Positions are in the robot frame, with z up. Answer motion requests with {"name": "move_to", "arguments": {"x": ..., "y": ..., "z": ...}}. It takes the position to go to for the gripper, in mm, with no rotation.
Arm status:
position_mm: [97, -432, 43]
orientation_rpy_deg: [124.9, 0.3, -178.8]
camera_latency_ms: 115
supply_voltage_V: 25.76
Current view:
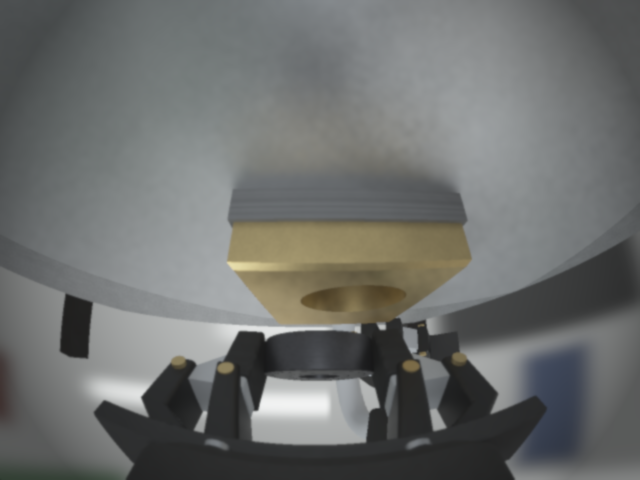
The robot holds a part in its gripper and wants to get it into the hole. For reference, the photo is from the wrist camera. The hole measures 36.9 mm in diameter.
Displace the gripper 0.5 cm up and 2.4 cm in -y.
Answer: {"name": "move_to", "arguments": {"x": 97, "y": -456, "z": 48}}
